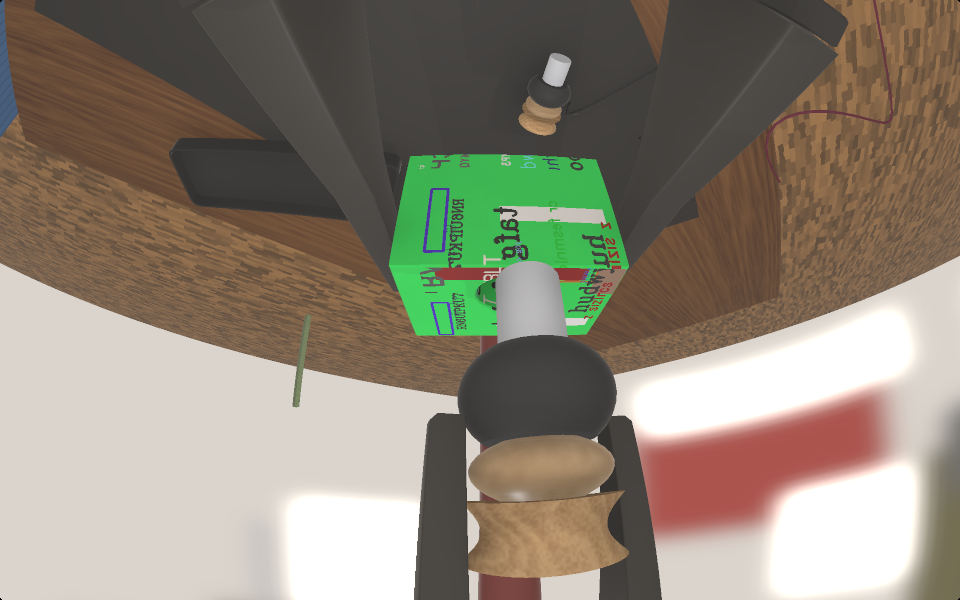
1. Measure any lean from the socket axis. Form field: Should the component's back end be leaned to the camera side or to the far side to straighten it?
The back end should be leaned 2° to the far side.
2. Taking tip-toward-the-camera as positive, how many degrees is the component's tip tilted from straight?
-2 degrees
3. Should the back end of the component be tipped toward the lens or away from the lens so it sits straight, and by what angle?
Away from the lens, 2°
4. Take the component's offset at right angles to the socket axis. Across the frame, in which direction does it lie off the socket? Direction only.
right
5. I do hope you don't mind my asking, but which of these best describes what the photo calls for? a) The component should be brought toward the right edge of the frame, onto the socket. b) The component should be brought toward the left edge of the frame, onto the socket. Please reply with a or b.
b
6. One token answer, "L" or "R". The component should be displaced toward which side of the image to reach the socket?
L
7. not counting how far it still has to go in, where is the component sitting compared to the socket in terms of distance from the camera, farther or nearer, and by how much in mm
nearer, 7 mm
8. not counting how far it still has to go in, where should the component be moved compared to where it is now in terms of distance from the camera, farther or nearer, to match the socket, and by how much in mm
farther, 7 mm
